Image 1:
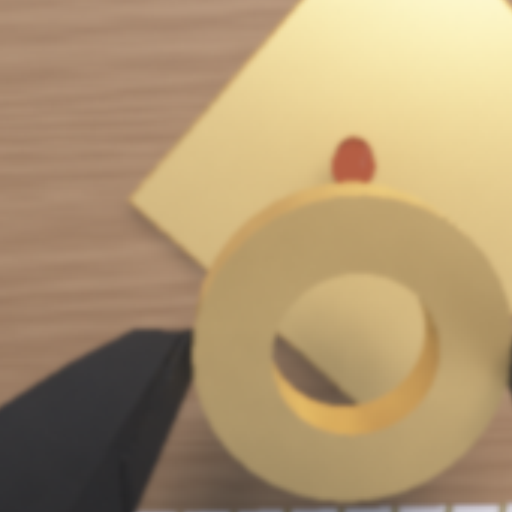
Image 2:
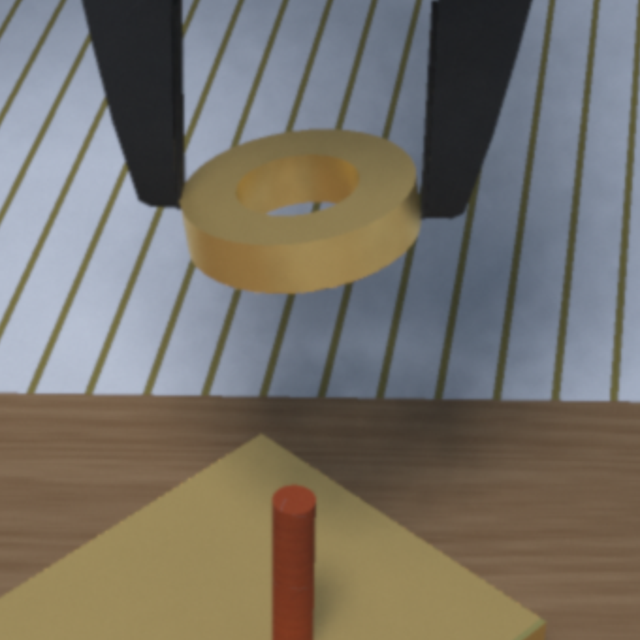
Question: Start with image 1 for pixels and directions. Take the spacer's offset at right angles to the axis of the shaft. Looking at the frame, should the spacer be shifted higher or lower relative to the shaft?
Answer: Higher
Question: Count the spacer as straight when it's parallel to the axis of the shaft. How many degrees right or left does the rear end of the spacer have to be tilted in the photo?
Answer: 8° left.
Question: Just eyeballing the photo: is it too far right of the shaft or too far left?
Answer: It's too far left.
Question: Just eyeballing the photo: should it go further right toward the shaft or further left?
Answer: It should go further right.
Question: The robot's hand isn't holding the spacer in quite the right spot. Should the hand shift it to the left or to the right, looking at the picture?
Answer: It should shift it to the right.
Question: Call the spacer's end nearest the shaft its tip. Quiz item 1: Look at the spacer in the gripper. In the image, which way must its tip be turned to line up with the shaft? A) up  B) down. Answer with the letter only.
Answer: B
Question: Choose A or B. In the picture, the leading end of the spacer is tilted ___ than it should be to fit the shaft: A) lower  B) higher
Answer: B
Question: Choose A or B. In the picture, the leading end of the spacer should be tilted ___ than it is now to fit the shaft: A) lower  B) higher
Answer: A
